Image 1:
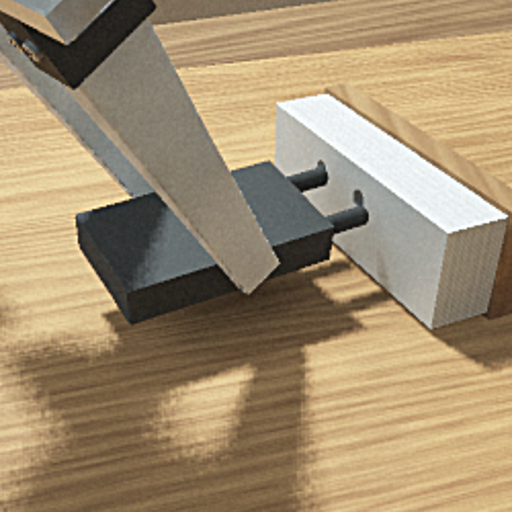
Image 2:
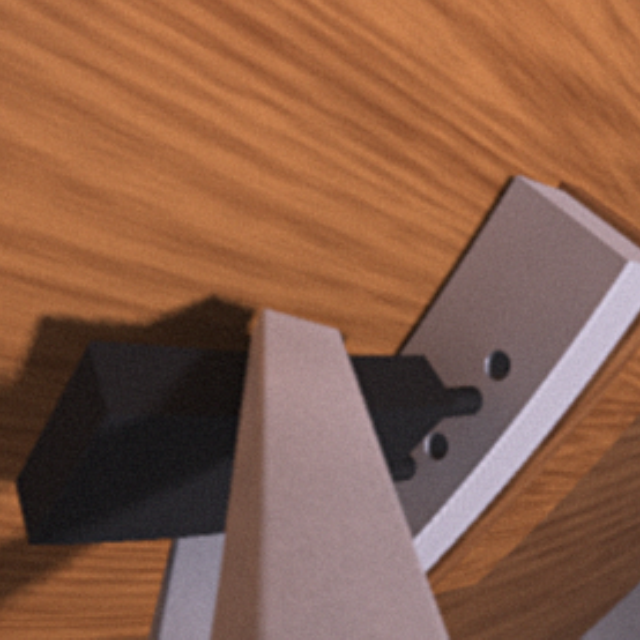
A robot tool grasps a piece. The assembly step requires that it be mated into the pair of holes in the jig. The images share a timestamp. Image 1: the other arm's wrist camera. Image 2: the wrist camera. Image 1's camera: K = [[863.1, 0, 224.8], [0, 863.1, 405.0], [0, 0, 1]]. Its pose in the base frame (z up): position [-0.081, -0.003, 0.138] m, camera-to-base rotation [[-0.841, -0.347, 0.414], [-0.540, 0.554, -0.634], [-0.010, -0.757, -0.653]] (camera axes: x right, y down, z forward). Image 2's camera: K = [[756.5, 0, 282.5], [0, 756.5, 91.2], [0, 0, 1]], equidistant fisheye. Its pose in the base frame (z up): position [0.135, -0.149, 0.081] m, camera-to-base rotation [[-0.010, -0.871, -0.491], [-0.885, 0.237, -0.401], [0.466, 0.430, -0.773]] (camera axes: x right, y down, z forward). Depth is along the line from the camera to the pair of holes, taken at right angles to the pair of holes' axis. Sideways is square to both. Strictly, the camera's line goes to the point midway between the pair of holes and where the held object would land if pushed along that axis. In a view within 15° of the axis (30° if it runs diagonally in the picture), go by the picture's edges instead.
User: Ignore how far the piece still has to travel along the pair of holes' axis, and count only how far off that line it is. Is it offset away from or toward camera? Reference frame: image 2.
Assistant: Away
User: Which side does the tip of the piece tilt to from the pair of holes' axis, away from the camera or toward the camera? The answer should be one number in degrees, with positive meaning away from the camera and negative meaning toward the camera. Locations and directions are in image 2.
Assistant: -3
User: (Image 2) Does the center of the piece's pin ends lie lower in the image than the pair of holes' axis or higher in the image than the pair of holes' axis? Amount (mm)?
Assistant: Lower, 4.9 mm
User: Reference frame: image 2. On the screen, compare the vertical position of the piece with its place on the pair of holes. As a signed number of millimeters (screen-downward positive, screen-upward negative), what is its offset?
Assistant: +4.9 mm
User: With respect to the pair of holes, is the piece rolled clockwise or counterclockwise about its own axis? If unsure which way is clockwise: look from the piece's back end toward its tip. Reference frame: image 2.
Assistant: Clockwise
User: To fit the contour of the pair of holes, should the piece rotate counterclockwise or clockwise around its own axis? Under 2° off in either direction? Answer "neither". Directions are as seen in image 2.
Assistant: Counterclockwise
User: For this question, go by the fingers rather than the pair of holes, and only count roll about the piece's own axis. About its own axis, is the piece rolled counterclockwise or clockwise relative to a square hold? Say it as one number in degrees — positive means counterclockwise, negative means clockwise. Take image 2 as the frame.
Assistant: -11
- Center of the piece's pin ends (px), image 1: [344, 194]
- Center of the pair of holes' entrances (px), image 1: [339, 184]
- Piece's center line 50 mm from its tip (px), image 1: [188, 242]
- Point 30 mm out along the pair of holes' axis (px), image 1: [247, 205]
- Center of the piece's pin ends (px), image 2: [439, 435]
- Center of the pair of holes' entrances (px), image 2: [466, 407]
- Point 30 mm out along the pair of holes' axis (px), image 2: [357, 413]
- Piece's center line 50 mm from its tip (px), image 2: [214, 453]
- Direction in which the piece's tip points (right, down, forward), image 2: [0.79, 0.23, 0.57]
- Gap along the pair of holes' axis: 2.5 mm
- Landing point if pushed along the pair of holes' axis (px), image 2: [447, 434]
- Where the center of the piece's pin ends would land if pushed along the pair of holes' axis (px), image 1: [351, 192]
